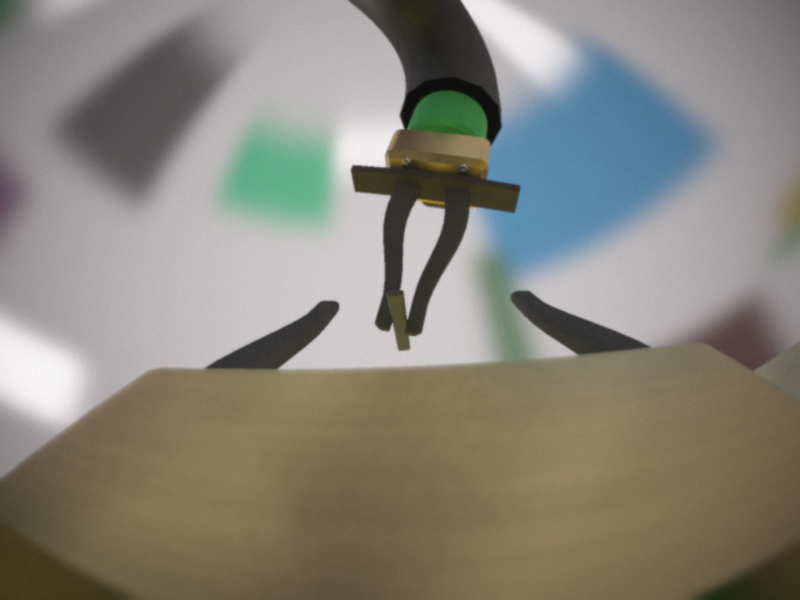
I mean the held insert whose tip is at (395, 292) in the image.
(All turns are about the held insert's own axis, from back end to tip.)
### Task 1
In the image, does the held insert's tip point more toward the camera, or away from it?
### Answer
Toward
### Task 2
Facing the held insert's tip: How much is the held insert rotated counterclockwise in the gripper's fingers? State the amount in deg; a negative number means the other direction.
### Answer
+18
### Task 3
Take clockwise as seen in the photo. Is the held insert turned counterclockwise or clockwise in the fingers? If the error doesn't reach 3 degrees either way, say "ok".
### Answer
Counterclockwise
